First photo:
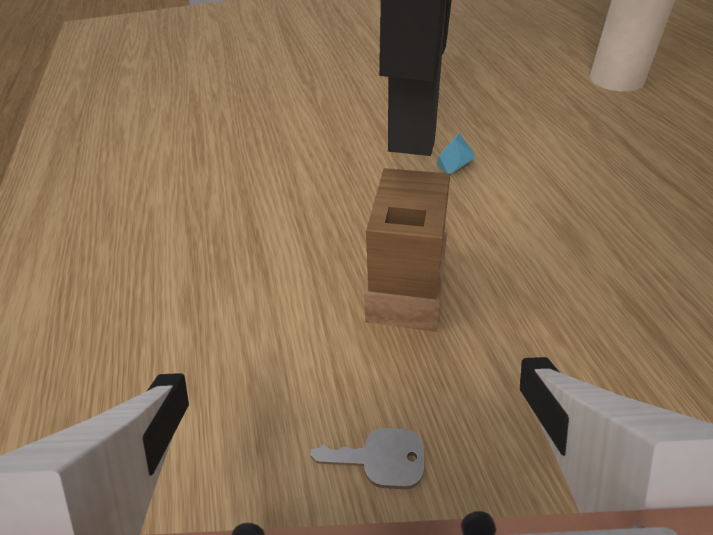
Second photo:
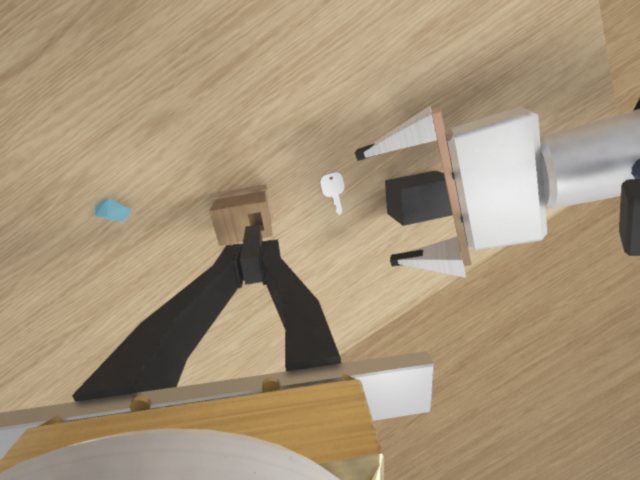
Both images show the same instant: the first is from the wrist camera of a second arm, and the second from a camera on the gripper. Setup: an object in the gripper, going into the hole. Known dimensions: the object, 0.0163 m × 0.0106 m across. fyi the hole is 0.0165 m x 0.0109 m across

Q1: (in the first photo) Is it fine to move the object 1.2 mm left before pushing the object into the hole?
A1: Not yet. Twist the object 3° counterclockwise, as seen from its rear end. Then make that move, and push it straight in.
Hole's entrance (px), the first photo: (405, 216)
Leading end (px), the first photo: (411, 146)
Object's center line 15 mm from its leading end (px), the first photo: (413, 109)
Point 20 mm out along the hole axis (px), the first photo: (407, 177)
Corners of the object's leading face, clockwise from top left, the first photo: (393, 136), (434, 140), (430, 156), (387, 151)
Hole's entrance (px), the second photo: (256, 222)
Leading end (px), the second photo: (254, 235)
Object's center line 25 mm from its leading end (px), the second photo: (253, 249)
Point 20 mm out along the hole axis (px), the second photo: (255, 230)
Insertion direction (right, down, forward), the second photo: [-0.17, -0.37, 0.91]
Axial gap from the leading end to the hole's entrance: 34.3 mm
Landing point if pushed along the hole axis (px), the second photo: (255, 221)
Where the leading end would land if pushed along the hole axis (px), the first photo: (408, 216)
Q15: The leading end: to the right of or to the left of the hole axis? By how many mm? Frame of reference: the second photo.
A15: 0.6 mm left
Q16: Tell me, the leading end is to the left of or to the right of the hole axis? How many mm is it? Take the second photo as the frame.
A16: 0.6 mm left
